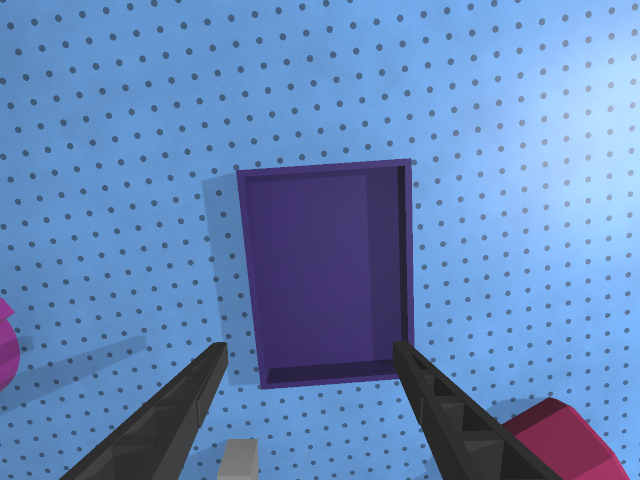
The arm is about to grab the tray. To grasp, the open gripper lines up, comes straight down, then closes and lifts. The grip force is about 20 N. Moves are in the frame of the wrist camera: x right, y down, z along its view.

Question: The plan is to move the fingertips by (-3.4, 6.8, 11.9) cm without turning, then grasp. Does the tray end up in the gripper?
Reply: No.
